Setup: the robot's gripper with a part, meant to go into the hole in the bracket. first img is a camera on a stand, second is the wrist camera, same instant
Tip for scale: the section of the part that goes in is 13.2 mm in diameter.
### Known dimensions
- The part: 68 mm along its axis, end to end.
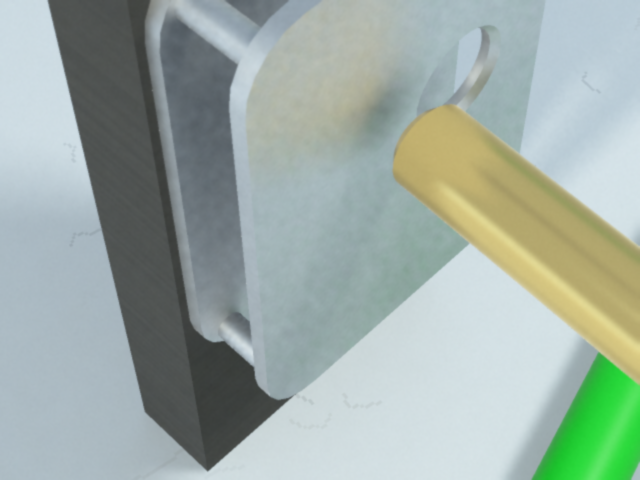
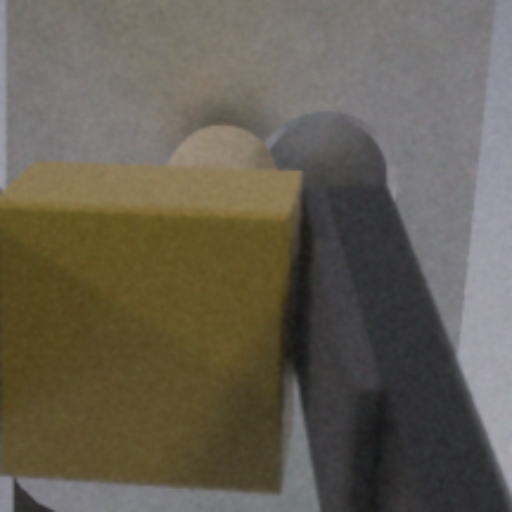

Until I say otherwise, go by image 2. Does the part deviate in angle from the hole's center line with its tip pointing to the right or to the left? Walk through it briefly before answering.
Tip at [224, 176]
50 mm back along its center line: [168, 288]
If it were straight, that would be at [213, 328]
The difference has a component of 42.8 px to the left
At about 10.83 px/mm, that's 42.8 / 10.83 = 4.0 mm
Its tail end leans asin(4.0 / 50) = 5° that way, so its tip points to the right
Answer: Right
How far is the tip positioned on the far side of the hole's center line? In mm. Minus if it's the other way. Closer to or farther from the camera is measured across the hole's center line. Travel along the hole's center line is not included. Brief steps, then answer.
Image 2: tip at [224, 176], hole at [324, 182]
Image 1: tip at [420, 139], hole at [459, 80]
Let g be the gap along the axis, d the offset away from image 2's camera, and s the offset to the right in image 2
s ≈ -12.3 mm
In image 2 it looks -2.4 mm out along the axis: 0.29 g + 0.95 d + 0.1 s = -2.4
In image 1 it looks 0.4 mm out along the axis: 0.92 g + 0.35 d + 0.2 s = 0.4
Solving: g = 4.0 mm, d = -2.5 mm
Answer: -2.5
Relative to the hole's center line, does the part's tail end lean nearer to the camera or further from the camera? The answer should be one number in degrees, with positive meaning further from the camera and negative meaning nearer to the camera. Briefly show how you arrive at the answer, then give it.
Tip at [224, 176]
50 mm back along its center line: [168, 288]
If it were straight, that would be at [213, 328]
The difference has a component of 39.5 px nearer to the camera
At about 10.13 px/mm, that's 39.5 / 10.13 = 3.9 mm
Its tail end leans asin(3.9 / 50) = 4° that way, so its tip points further from the camera
Answer: -4
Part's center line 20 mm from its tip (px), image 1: [526, 223]
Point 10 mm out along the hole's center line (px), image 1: [513, 118]
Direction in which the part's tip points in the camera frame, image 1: [-0.64, -0.58, 0.50]
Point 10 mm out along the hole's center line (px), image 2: [327, 206]
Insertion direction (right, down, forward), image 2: [0.06, -0.34, 0.94]
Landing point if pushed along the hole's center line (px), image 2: [224, 167]
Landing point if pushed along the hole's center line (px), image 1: [399, 123]
